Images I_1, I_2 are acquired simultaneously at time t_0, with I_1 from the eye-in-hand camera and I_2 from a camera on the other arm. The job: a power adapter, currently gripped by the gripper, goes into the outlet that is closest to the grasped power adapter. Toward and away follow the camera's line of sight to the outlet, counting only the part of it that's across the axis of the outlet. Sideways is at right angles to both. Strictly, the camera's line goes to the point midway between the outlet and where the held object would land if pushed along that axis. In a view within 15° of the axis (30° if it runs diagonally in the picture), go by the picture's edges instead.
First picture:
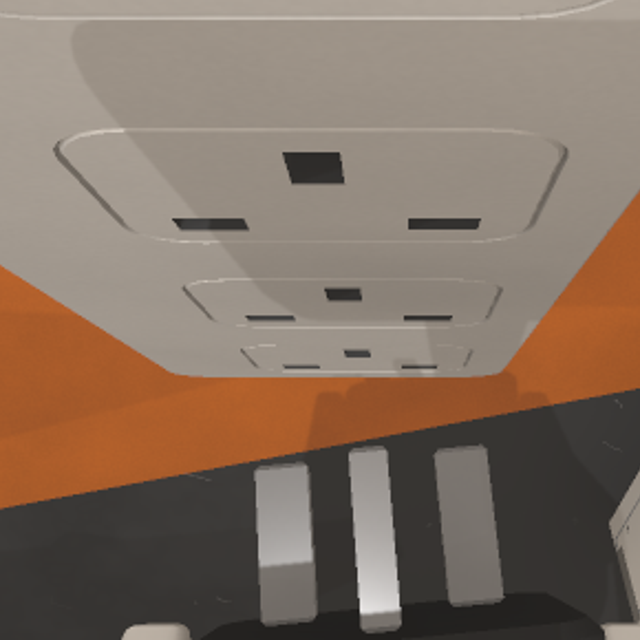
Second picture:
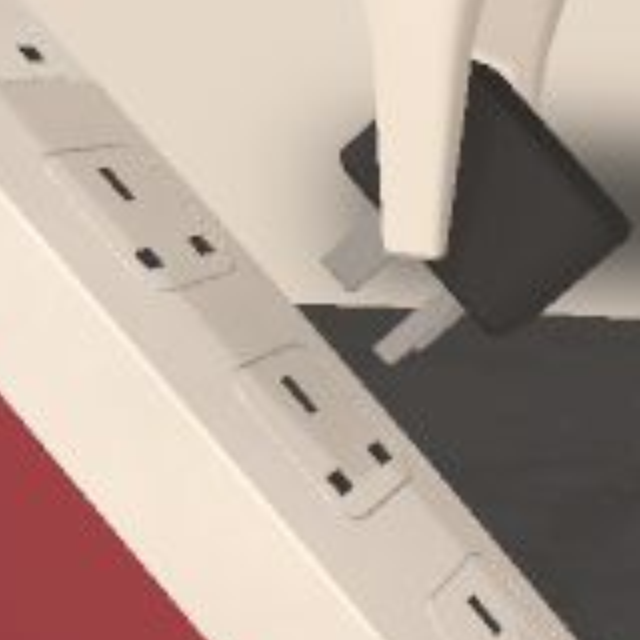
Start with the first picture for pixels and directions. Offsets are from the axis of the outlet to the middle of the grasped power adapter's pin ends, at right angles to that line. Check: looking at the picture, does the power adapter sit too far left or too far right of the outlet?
Too far right
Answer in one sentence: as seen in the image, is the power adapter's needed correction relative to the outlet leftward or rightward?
Its needed correction is leftward.
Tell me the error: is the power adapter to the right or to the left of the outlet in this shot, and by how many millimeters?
To the right, 3 millimeters
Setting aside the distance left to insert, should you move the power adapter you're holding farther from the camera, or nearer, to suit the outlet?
Farther
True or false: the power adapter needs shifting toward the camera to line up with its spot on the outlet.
False
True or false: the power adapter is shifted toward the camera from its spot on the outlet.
True
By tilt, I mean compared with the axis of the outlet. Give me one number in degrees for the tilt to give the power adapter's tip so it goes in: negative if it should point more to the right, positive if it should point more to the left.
-5°
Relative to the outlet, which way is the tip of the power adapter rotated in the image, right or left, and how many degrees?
Left, 5 degrees
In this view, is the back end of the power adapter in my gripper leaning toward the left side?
No
